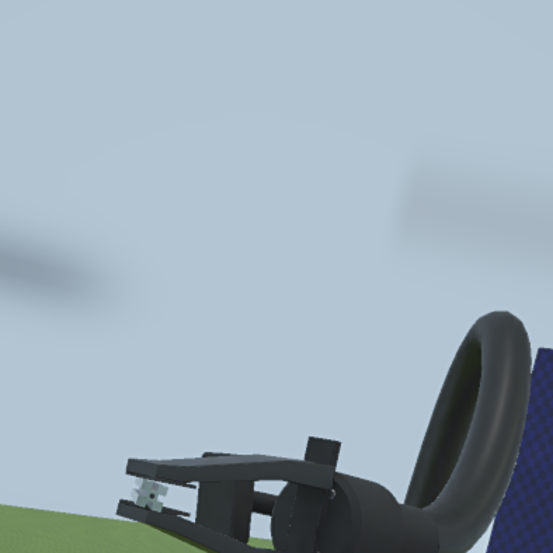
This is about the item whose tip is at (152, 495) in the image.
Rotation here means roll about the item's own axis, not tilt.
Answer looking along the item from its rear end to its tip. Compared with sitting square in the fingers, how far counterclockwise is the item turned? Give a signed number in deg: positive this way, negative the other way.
6
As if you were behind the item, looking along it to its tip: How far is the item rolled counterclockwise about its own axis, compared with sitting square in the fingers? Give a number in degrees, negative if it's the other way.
6
